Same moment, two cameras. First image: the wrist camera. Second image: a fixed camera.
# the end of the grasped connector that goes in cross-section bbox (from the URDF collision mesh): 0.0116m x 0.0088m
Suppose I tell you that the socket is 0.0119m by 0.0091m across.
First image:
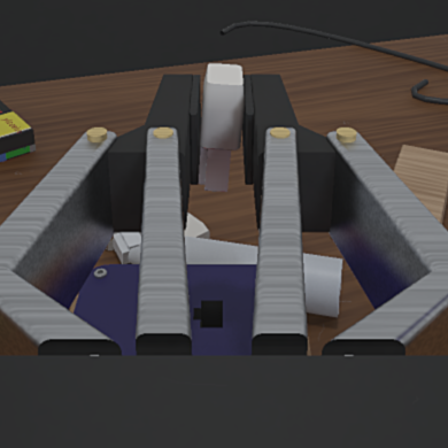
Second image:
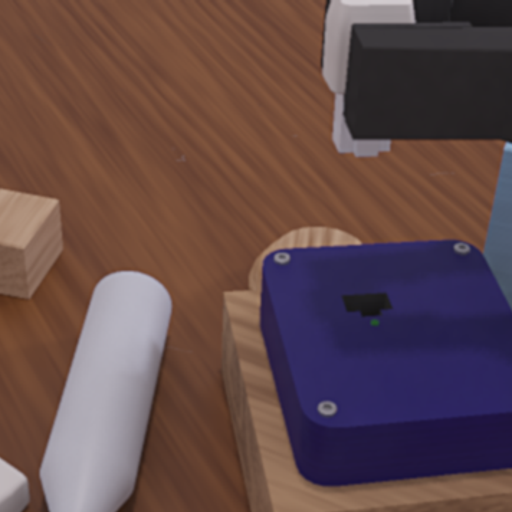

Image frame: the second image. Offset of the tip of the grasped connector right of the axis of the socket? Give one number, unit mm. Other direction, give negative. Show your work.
Leading end at (360, 145), socket at (367, 302)
Gap along the axis ≈ 44.1 mm
Pushed straight in, it lands at (343, 299)
Its miss has a component of 23.4 px left
Scale that way ≈ 4.0 px/mm
Offset = 23.4 / 4.0 = 5.8 mm
So: -5.8
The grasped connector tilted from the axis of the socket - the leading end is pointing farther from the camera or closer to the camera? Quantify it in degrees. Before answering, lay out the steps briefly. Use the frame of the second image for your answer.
If it were straight, the grasped connector would be seen about 60° from end-on
It's seen about 64° from end-on
Its back end leans 64 - 60 = 4° farther from the camera, so its leading end points closer to the camera
So: Closer, 4°
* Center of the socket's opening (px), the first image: (211, 313)
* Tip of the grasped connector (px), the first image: (216, 181)
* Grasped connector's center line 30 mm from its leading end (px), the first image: (223, 88)
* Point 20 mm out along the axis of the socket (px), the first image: (211, 260)
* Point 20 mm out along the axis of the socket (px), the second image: (375, 236)
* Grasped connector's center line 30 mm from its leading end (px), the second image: (371, 16)
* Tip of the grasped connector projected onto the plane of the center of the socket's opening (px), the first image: (216, 301)
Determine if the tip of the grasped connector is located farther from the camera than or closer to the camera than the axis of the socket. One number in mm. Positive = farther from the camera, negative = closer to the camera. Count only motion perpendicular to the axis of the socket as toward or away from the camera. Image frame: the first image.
5.6
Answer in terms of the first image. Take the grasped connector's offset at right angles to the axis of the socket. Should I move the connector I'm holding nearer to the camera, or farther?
I should move it nearer.
